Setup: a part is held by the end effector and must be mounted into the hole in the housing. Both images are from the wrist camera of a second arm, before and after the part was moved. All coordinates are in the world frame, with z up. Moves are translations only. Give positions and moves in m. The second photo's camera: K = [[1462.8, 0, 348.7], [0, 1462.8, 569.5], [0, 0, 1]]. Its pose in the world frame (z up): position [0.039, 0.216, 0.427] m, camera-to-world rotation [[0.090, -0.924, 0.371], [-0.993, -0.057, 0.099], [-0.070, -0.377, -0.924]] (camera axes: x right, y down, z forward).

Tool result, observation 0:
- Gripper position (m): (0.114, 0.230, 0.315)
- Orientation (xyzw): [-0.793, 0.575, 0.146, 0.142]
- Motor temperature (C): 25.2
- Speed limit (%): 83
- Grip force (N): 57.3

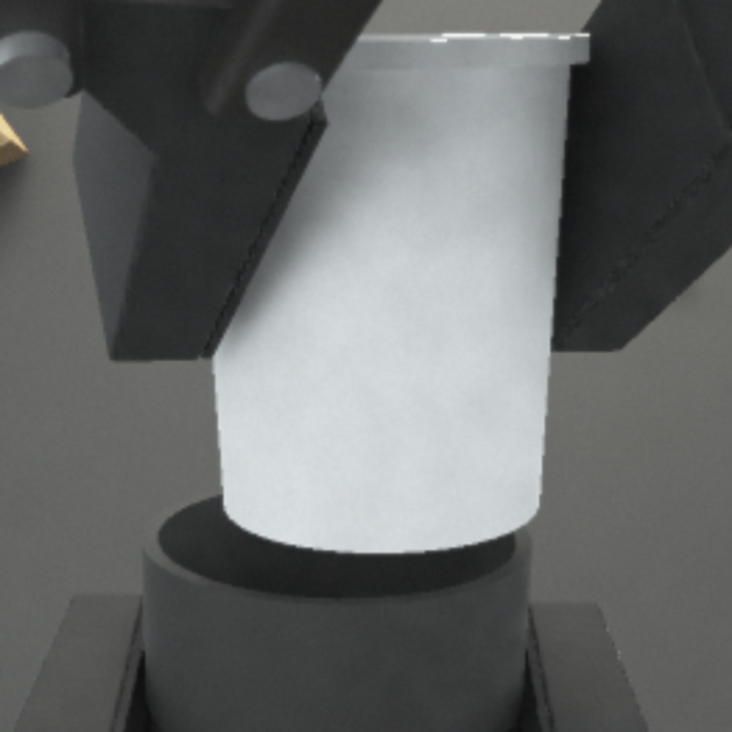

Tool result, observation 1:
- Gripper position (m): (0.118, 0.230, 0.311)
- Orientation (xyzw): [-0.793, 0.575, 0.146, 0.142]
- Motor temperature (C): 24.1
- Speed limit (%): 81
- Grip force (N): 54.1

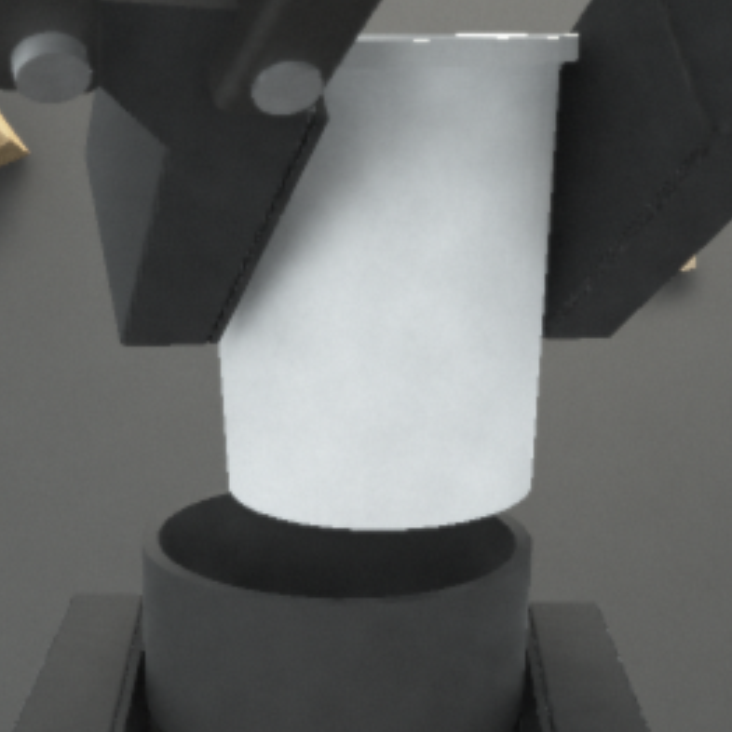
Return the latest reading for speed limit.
81%
